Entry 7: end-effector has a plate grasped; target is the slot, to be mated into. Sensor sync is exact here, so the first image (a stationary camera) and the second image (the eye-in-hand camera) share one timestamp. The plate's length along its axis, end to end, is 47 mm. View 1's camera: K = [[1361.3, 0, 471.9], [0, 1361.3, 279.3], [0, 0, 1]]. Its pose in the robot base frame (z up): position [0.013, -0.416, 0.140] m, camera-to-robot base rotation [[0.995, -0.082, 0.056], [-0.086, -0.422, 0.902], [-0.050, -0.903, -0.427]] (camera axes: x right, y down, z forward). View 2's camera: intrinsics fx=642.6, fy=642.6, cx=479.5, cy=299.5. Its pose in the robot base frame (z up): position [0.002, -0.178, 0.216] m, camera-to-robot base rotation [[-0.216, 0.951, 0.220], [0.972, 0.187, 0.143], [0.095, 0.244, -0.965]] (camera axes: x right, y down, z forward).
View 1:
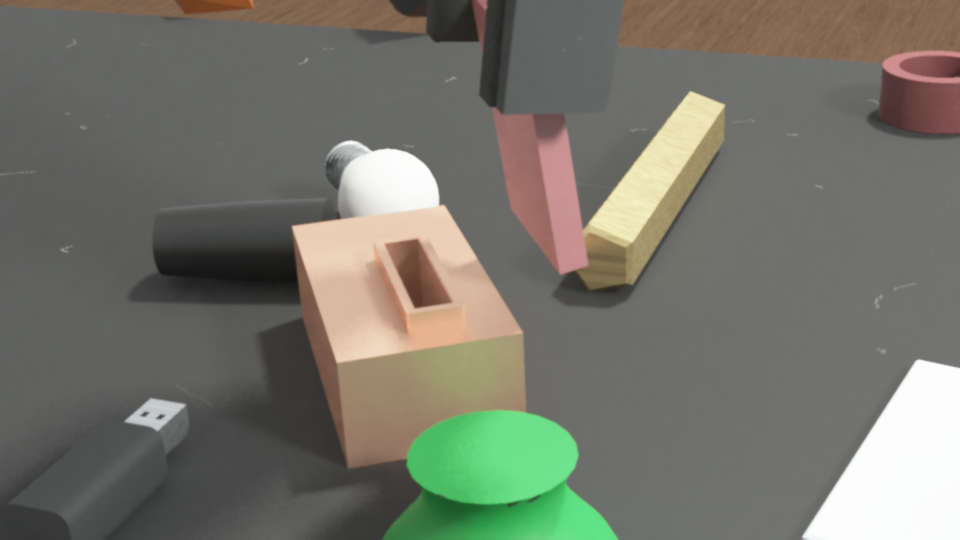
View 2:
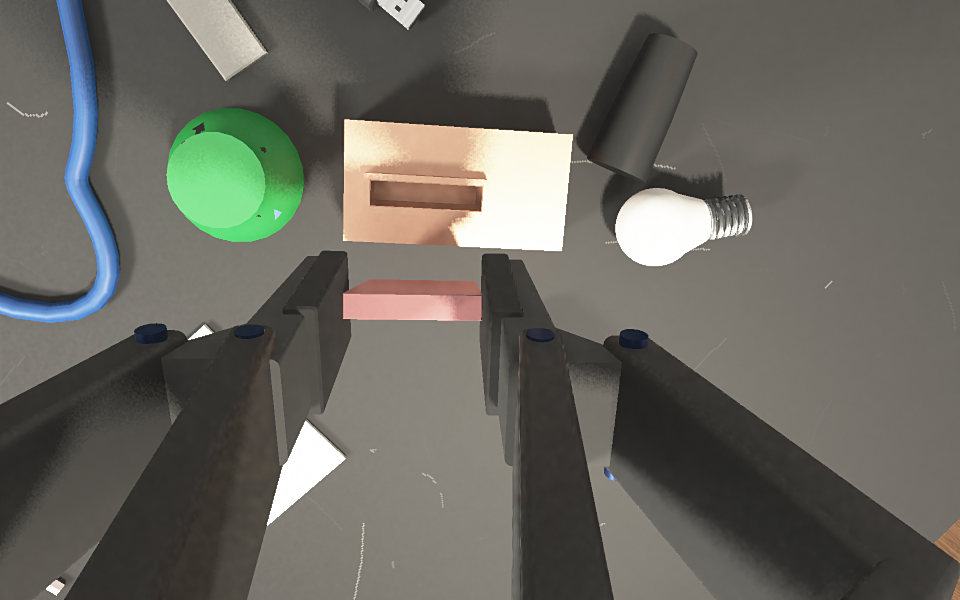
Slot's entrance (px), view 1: (416, 270)
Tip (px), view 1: (547, 236)
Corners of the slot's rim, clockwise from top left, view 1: (383, 242), (417, 237), (452, 302), (415, 308)
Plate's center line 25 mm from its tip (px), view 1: (528, 124)
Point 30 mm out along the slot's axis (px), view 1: (405, 126)
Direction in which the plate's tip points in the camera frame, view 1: [0.18, 0.85, 0.50]
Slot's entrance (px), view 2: (426, 196)
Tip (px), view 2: (422, 289)
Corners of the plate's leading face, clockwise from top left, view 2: (369, 279), (475, 280), (474, 300), (369, 298)
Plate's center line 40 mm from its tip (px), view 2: (414, 303)
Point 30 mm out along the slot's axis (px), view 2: (428, 206)
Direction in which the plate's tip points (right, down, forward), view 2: [-0.04, -0.10, 0.99]
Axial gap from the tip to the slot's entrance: 3 mm
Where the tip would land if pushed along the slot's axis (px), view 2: (422, 287)
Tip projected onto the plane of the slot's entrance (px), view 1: (548, 251)

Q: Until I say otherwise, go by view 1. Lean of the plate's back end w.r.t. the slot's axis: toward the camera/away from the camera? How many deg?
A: Toward, 5.3°

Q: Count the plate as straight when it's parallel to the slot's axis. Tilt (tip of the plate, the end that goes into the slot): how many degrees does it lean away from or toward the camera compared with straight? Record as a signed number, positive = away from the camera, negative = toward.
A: 5.3°

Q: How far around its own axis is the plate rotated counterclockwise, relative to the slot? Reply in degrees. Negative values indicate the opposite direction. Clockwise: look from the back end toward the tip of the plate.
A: 2.0

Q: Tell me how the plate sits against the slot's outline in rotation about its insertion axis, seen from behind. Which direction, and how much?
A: Counterclockwise, 2.0 degrees

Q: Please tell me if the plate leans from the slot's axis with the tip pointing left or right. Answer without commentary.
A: Right

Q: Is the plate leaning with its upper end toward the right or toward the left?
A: Its upper end is leaning toward the left.

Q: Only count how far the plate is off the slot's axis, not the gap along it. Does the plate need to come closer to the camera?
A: Yes.

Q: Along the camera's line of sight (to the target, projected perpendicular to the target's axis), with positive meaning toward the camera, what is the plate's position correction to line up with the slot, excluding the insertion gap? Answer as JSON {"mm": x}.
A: {"mm": 6}
